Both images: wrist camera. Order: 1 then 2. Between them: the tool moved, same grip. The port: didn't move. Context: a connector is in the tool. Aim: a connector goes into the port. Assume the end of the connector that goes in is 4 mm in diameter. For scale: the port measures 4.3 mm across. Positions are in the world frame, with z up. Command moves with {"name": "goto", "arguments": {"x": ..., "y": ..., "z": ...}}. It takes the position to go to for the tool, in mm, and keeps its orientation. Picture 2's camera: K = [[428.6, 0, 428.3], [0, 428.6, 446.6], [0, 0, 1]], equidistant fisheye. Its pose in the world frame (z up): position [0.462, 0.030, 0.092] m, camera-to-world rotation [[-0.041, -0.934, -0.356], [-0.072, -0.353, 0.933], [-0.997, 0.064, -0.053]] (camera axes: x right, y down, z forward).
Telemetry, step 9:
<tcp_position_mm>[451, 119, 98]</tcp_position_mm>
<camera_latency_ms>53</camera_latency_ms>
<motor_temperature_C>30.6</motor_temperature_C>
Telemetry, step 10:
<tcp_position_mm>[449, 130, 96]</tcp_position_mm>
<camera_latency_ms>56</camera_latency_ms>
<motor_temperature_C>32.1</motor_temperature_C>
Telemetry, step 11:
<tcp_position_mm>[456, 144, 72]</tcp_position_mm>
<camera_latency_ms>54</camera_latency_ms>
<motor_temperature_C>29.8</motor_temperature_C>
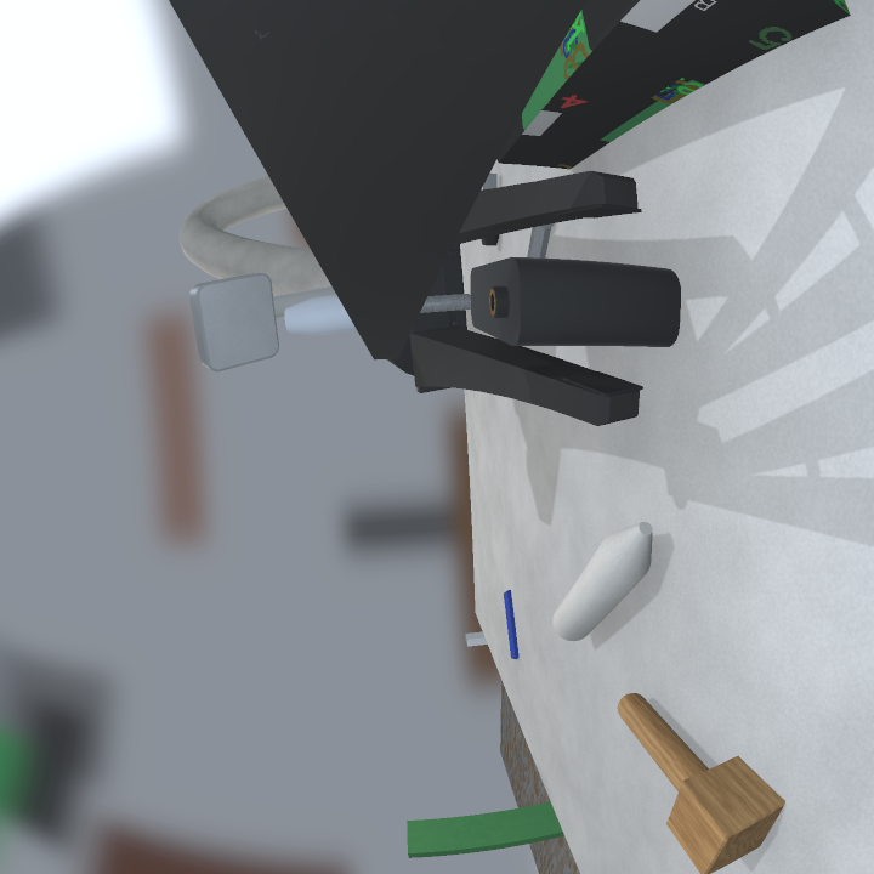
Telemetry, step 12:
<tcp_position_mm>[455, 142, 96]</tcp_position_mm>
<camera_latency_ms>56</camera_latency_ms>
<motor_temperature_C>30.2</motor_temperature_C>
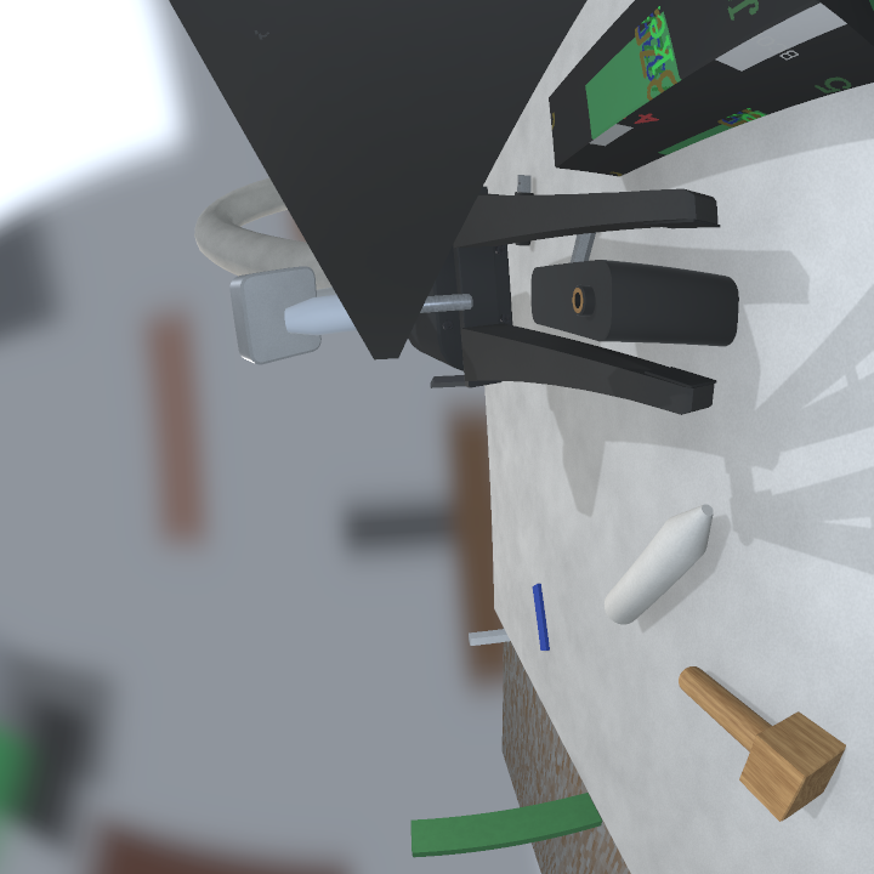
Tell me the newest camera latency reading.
56 ms

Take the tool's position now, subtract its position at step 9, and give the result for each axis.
[4, 23, -2]
